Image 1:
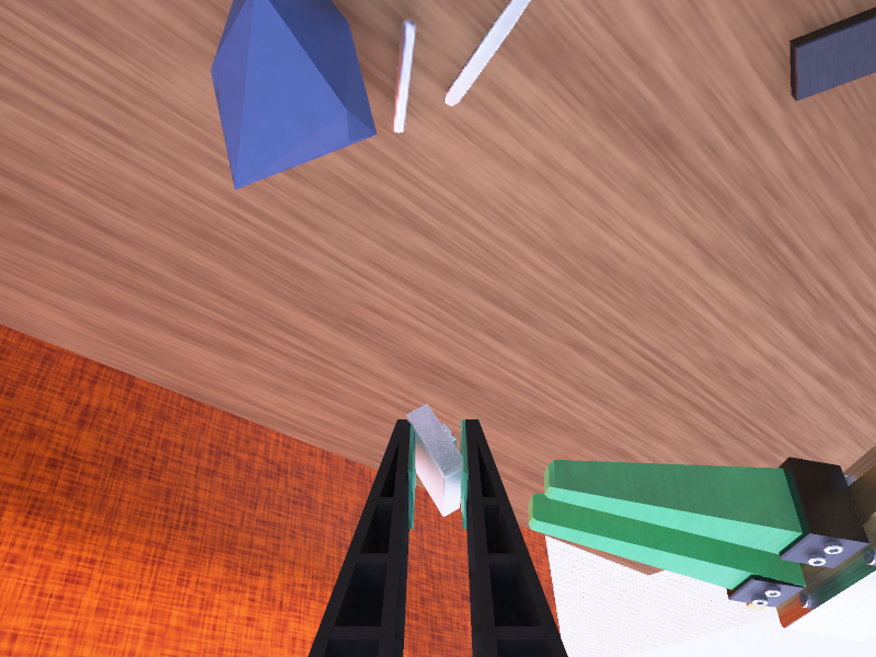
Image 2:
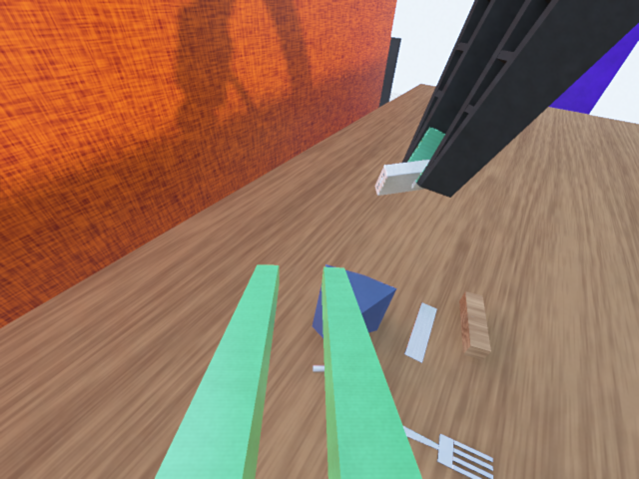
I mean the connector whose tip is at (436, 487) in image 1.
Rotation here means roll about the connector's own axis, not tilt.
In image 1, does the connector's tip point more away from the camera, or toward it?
away
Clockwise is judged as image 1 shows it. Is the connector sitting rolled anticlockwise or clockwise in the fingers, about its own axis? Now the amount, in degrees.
31° anticlockwise
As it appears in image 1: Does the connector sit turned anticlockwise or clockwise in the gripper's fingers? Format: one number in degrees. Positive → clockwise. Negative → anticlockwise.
-31
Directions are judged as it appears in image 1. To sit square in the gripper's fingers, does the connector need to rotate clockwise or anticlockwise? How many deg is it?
31° clockwise
